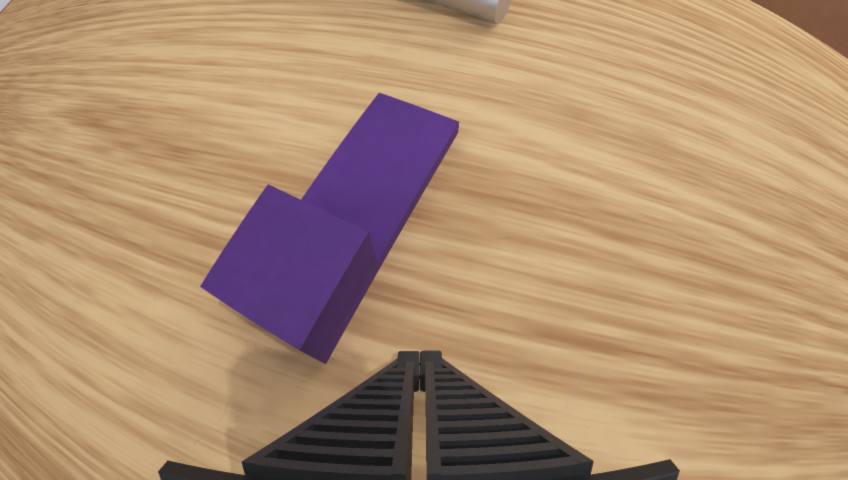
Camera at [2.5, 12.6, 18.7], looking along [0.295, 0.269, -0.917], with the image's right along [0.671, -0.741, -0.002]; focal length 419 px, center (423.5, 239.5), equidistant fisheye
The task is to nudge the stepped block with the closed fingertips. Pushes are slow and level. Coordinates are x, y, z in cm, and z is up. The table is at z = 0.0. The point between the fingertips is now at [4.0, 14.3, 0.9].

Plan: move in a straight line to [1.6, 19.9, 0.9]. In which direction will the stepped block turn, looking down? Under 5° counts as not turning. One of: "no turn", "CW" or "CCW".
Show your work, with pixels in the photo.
The push goes from [419, 358] to [290, 310].
In the photo, it goes mostly left.
The center of mass is at [322, 241]. Projected to the push's height, it's at [326, 248].
The push's line passes below the center of mass.
Pushing left, below the center of mass, turns it clockwise.
Answer: CW

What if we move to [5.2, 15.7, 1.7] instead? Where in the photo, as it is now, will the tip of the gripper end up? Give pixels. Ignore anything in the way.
[414, 312]

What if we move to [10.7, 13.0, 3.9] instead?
[554, 240]
